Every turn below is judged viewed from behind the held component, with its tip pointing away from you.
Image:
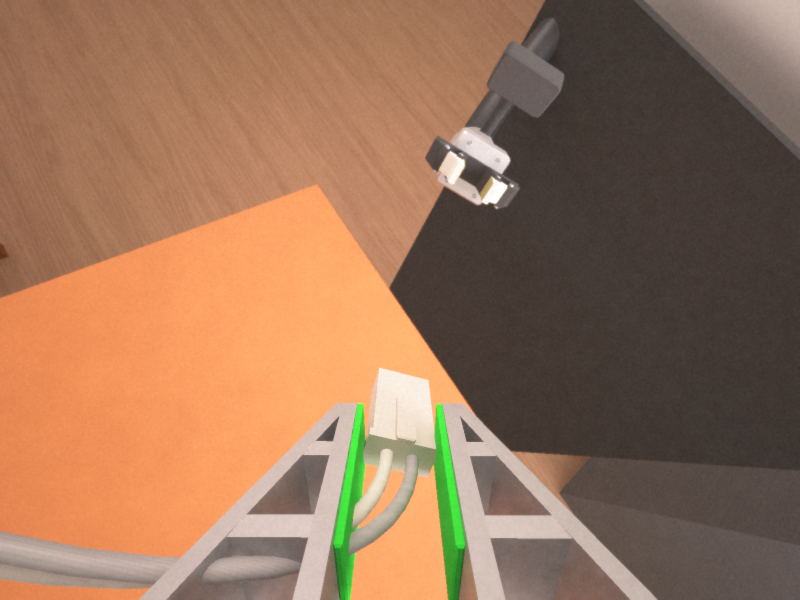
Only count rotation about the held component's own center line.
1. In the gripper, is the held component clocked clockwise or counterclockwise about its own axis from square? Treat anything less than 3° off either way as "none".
clockwise
